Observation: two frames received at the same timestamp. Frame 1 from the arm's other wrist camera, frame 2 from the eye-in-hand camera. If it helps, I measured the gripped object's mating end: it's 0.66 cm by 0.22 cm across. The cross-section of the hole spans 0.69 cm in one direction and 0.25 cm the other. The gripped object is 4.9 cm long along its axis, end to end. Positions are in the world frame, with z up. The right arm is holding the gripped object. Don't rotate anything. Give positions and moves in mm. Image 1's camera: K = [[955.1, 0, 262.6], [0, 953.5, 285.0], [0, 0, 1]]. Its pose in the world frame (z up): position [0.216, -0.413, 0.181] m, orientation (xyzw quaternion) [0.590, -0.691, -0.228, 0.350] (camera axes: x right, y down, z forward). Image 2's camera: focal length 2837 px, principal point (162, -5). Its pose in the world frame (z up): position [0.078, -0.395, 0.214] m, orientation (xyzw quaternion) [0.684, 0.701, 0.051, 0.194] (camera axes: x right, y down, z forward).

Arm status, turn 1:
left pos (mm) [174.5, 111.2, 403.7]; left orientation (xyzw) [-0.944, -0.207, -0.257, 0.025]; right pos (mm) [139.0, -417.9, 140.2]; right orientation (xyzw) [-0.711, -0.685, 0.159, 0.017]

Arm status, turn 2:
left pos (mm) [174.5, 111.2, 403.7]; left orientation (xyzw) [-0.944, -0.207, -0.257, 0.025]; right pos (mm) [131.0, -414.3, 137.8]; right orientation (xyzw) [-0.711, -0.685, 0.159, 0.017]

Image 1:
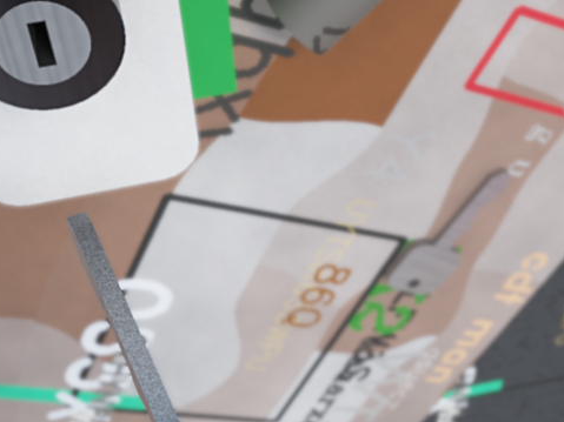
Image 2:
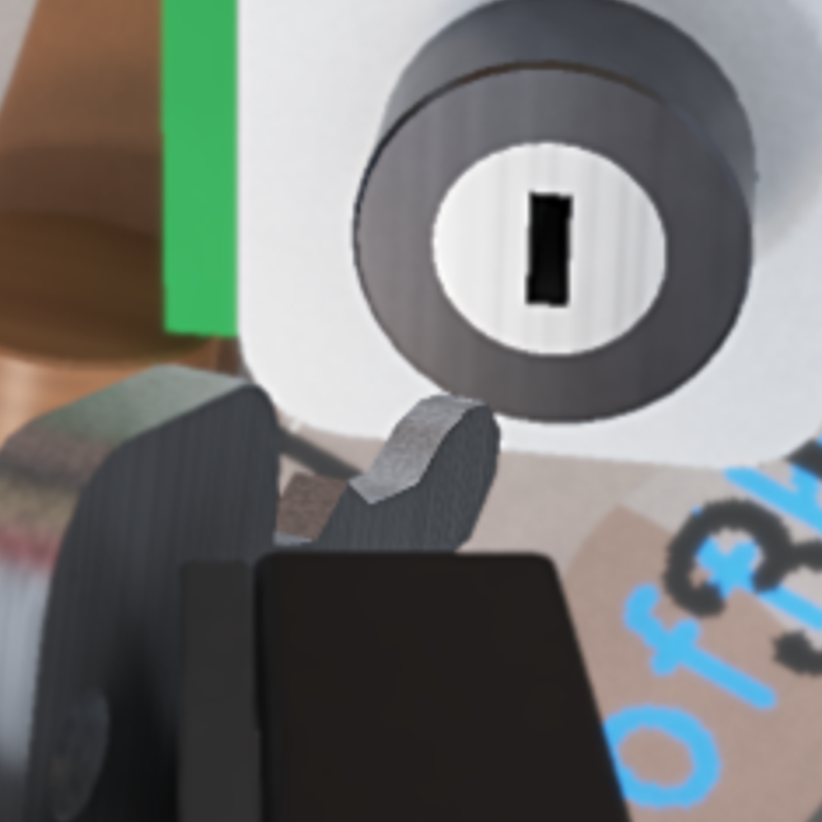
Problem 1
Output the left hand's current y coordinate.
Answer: 111.2
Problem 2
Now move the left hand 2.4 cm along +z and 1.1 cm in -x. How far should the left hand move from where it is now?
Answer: [-11.0, 0.0, 24.0]
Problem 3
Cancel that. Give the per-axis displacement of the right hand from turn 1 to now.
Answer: [-8.0, 3.6, -2.4]
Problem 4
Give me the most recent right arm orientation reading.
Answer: [-0.711, -0.685, 0.159, 0.017]
